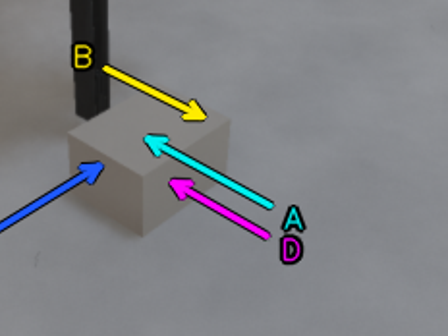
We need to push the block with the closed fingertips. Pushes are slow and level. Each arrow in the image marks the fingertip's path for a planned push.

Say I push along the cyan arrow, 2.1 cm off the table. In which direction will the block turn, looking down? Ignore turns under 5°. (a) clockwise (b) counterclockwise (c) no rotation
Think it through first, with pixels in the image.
The push goes from [270, 205] to [148, 139].
In the image, it goes mostly left.
The center of mass is at [150, 155]. Projected to the push's height, it's at [150, 140].
The push's line passes through the center of mass.
Pushing left, through the center of mass, slides it with almost no turn.
Answer: c
